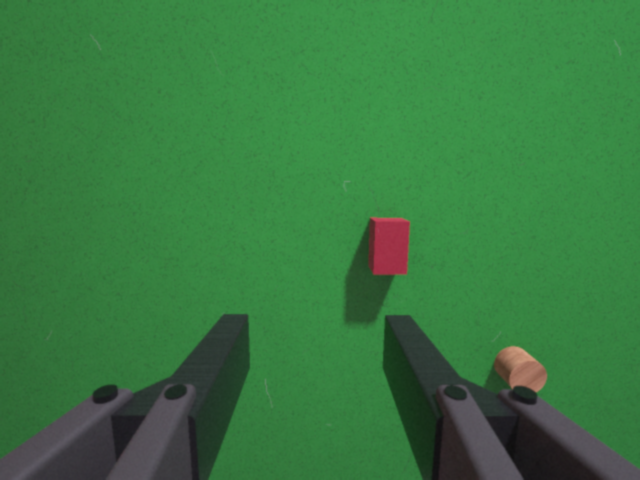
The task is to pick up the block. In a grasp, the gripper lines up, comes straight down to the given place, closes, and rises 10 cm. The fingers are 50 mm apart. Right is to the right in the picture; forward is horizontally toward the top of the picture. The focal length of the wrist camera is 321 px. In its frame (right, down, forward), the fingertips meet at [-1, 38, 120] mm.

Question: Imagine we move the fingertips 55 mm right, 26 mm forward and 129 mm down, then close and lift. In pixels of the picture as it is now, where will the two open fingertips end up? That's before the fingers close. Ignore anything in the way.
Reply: [356, 226] and [423, 226]

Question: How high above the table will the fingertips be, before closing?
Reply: 10 mm

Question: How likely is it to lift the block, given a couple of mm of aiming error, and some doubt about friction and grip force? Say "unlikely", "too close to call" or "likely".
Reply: likely
